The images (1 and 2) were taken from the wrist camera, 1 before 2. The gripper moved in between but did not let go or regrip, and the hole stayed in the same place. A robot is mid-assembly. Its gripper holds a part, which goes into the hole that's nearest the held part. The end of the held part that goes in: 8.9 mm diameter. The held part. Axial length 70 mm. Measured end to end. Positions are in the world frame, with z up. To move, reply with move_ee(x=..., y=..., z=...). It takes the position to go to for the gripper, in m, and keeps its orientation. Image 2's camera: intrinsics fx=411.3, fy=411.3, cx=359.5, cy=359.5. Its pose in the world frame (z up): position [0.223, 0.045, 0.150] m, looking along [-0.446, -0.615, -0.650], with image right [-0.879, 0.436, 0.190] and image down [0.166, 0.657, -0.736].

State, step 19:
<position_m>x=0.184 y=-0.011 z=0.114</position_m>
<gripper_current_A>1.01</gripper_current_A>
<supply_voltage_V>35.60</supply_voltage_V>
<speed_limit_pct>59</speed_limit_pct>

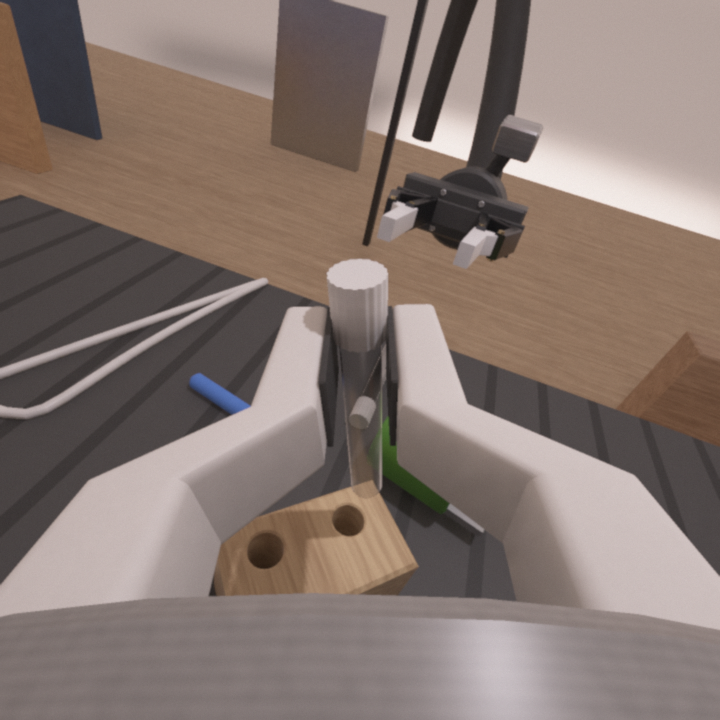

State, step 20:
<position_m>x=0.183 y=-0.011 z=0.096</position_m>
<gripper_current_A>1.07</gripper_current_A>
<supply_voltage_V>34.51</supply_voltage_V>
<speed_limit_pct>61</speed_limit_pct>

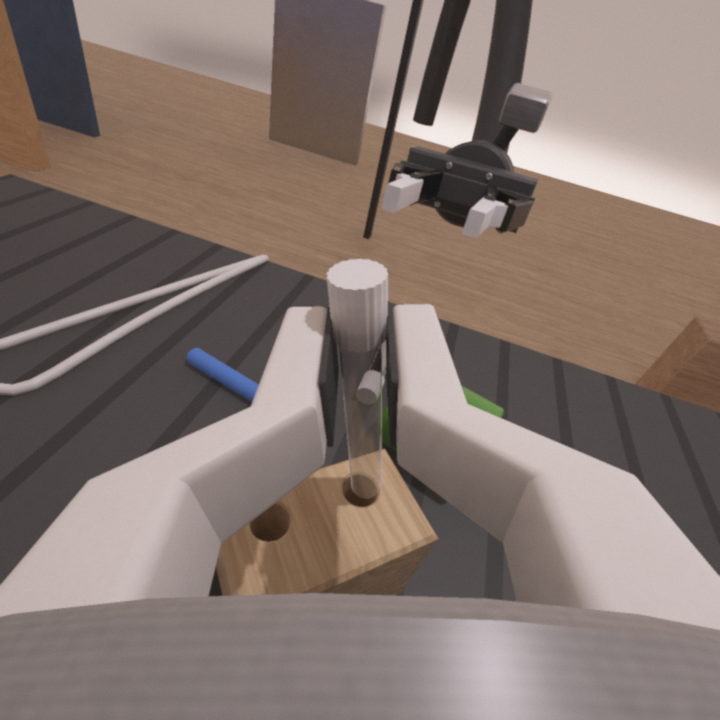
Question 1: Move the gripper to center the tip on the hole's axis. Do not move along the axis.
move_ee(x=0.184, y=-0.012, z=0.096)
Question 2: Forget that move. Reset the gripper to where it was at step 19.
move_ee(x=0.184, y=-0.011, z=0.114)
